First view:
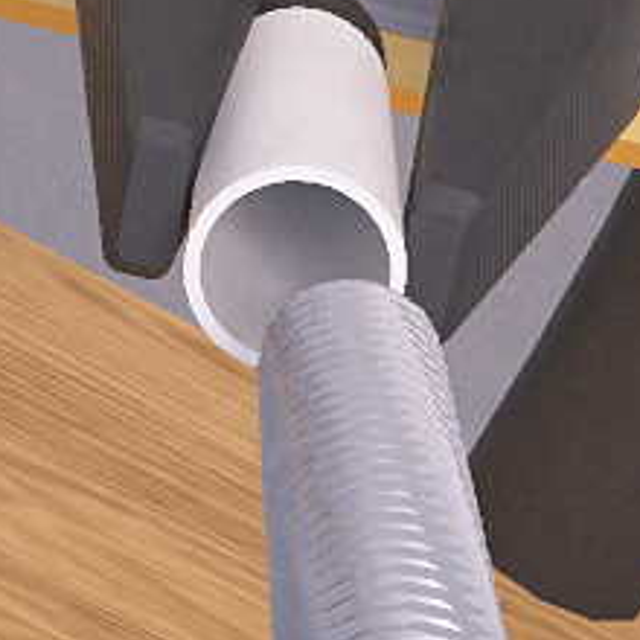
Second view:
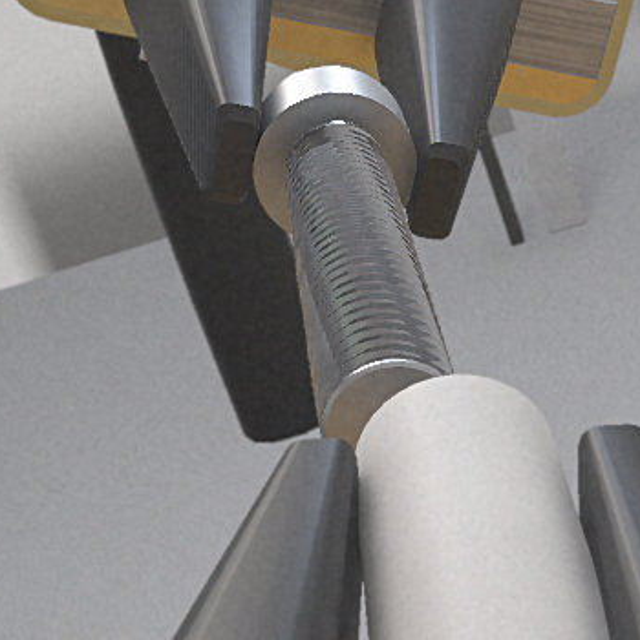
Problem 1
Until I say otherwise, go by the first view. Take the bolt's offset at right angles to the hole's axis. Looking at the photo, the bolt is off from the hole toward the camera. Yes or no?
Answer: No
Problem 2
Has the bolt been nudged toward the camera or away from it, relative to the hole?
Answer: Away from it
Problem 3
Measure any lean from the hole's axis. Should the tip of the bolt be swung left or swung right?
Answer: It should be swung right.
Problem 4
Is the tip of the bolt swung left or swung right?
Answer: It's swung left.
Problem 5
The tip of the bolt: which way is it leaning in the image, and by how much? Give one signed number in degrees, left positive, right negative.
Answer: 2°
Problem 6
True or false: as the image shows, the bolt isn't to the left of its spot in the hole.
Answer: True
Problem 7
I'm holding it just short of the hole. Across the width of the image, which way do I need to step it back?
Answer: To the left.
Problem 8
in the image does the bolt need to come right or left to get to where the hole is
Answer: left
